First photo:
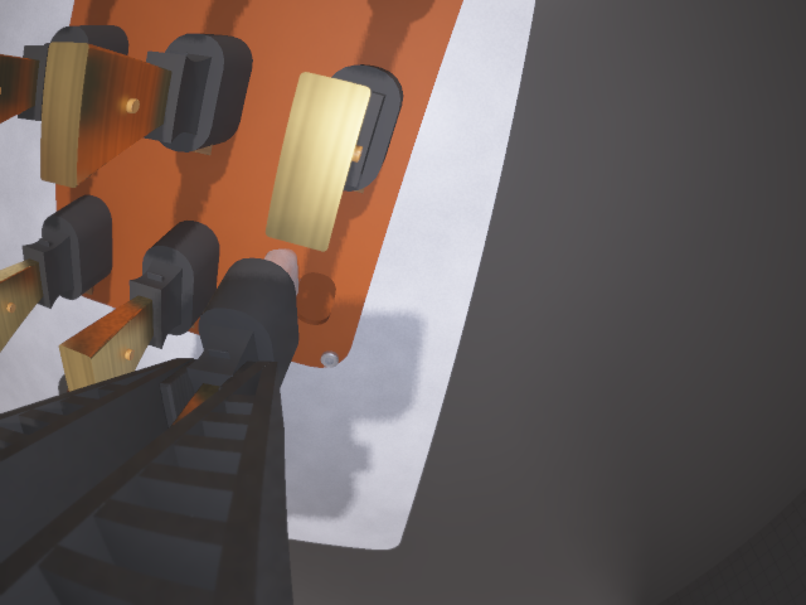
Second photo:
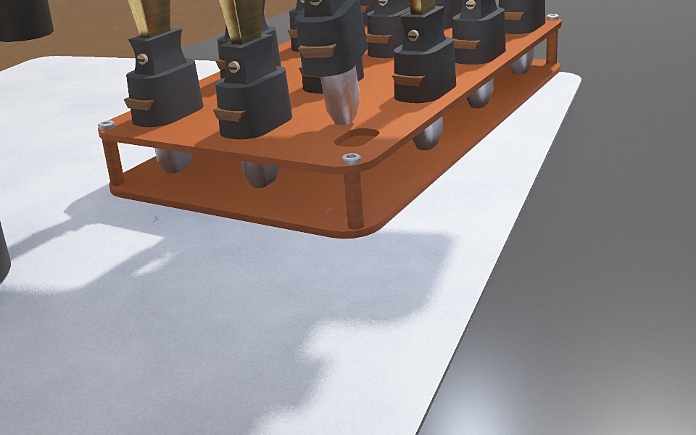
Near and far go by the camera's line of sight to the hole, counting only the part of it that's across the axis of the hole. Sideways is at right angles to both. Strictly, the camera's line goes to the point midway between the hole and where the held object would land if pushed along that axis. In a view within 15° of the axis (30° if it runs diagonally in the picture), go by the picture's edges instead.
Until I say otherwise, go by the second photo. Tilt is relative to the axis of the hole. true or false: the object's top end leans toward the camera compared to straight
true

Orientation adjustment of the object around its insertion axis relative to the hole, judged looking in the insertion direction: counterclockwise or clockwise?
clockwise

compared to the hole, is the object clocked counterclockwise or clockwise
counterclockwise

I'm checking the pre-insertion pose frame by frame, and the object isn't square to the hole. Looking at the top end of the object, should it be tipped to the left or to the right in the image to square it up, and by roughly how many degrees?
To the right, about 5°

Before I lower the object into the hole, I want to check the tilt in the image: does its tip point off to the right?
Yes

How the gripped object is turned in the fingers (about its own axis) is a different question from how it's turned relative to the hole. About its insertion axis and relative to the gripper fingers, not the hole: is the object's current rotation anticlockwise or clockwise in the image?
clockwise

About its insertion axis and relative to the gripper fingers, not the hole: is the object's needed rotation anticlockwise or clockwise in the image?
anticlockwise

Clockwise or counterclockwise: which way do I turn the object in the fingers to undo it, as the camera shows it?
counterclockwise

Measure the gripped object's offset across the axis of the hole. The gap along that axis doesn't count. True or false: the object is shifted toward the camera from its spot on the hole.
False

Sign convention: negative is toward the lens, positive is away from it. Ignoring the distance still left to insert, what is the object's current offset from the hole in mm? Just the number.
13.2

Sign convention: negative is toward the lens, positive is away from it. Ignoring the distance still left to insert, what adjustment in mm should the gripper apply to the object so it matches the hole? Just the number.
-13.2

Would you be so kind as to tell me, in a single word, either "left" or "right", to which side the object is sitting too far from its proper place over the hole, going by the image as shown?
left

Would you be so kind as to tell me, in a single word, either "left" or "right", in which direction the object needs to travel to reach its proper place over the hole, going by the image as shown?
right
